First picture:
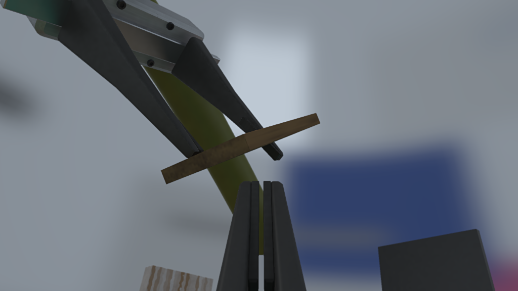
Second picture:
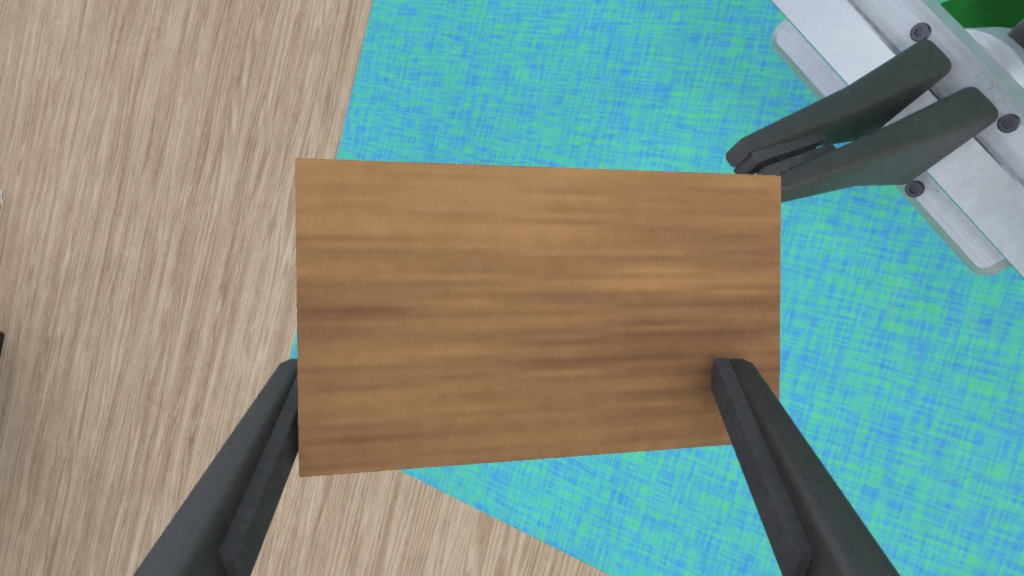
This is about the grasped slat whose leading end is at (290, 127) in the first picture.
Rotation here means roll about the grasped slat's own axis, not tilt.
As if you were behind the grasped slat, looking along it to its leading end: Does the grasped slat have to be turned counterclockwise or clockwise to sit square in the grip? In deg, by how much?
14° counterclockwise

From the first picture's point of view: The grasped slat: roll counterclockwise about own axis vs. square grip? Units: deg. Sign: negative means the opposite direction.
14
